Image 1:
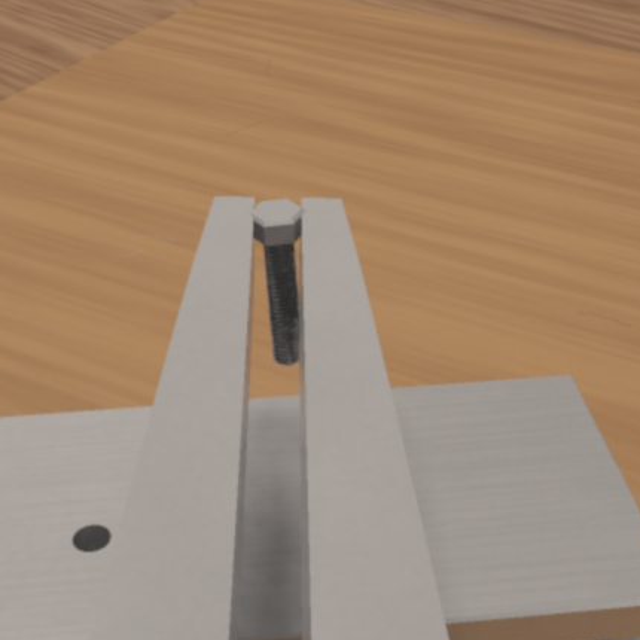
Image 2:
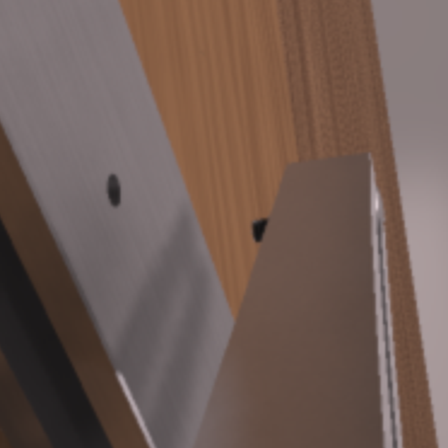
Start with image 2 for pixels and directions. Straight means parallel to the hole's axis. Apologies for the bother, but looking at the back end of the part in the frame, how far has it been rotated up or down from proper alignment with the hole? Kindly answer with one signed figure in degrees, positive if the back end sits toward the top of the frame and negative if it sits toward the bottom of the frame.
+2.5°
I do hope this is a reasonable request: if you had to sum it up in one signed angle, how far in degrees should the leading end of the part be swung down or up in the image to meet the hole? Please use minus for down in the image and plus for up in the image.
+2.5°
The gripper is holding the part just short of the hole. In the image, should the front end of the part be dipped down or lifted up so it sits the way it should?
up
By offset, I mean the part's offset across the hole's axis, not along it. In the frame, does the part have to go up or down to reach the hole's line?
It has to go up in the frame.
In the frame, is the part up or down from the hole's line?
It's down from the line in the frame.
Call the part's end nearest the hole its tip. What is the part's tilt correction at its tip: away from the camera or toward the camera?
The tip needs 1.5° toward the camera.
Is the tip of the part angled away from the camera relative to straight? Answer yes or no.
yes
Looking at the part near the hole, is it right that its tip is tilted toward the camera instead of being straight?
No
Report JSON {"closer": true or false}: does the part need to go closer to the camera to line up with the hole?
{"closer": true}
